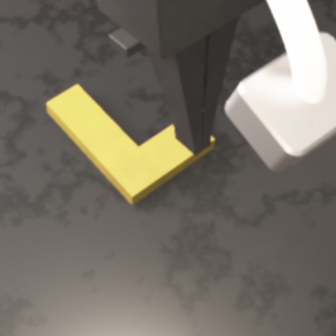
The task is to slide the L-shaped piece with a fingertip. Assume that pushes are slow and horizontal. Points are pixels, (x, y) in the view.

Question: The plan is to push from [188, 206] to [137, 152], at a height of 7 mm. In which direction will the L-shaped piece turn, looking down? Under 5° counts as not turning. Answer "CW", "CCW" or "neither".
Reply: neither
